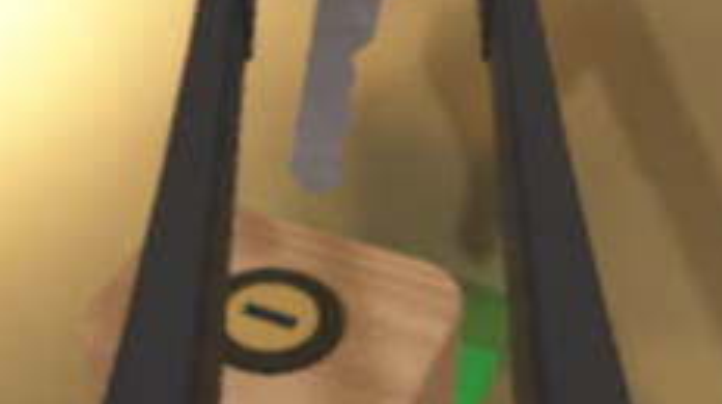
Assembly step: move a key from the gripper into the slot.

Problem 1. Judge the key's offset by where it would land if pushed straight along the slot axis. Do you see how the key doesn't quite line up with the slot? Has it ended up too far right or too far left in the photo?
It's ended up too far right.

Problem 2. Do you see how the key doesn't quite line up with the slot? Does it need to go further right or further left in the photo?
It needs to go further left.

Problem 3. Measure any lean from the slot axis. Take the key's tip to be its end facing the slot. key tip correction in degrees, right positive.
8

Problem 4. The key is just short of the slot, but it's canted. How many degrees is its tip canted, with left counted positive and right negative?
+8°

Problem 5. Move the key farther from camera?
Yes

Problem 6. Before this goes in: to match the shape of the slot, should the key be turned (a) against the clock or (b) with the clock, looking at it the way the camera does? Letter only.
b
